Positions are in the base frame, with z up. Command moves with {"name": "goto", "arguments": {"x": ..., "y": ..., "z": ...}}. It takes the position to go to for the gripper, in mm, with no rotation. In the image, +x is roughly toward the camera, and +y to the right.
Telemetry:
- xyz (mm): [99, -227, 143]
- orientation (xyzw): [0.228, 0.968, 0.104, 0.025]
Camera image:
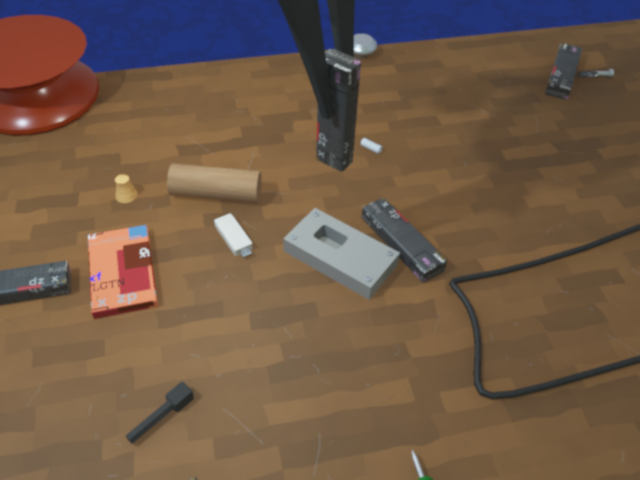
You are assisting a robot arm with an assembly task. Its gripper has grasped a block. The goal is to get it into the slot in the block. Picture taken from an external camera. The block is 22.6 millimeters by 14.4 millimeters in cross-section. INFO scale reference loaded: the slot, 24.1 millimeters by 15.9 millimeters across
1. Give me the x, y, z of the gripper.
[99, -227, 143]

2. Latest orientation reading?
[0.228, 0.968, 0.104, 0.025]

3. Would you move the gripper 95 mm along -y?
{"name": "goto", "arguments": {"x": 99, "y": -322, "z": 143}}
